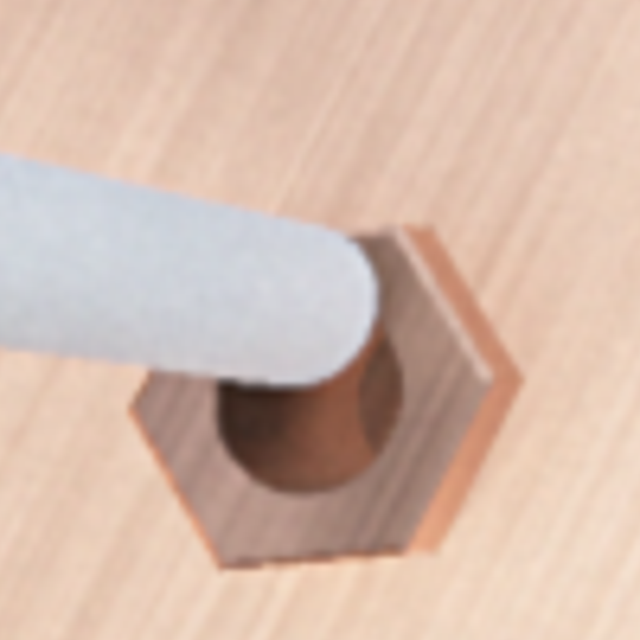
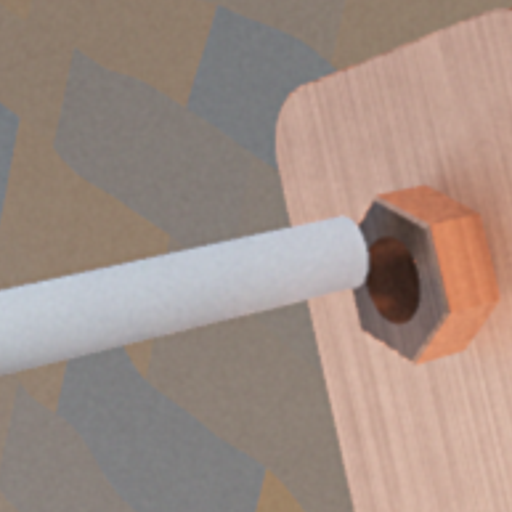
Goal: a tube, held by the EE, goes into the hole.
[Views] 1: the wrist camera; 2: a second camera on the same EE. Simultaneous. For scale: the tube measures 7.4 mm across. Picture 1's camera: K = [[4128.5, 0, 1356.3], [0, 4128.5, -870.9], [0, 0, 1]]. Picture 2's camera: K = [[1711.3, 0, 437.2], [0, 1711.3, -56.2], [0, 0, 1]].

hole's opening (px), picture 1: (308, 395)
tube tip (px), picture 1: (299, 304)
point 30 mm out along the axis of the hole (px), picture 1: (115, 394)
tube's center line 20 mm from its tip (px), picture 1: (142, 276)
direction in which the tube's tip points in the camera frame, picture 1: [0.10, 0.33, 0.94]
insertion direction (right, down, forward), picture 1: [0.02, 0.29, 0.96]
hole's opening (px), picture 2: (392, 280)
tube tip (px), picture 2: (347, 251)
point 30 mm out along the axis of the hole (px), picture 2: (139, 343)
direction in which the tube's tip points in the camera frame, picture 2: [0.81, -0.09, 0.58]
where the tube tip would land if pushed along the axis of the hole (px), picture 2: (375, 245)
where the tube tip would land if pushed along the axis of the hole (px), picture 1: (319, 306)

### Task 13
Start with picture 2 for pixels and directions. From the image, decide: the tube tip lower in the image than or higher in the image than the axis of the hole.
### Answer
higher

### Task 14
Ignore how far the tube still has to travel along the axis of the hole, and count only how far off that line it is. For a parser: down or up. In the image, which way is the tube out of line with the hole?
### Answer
up

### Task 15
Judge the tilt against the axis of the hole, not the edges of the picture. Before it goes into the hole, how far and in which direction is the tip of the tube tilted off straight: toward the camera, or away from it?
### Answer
4.9° toward the camera

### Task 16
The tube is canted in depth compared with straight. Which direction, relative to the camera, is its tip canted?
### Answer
Toward the camera

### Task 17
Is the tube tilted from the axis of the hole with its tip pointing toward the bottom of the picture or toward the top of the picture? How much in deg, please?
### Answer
0.0 degrees

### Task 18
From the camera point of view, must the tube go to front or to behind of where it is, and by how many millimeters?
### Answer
To front, 1.6 mm

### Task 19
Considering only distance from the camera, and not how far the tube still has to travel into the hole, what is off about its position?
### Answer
It is too far from the camera

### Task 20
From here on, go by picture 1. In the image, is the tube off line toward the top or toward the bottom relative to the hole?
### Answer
Toward the top

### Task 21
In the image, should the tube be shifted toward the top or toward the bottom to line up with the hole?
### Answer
Toward the bottom

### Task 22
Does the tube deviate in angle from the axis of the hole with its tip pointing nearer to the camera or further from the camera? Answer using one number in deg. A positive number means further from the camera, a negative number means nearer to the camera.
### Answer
-4.5

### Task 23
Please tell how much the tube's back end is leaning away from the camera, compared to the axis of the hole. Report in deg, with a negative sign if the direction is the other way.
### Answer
4.5
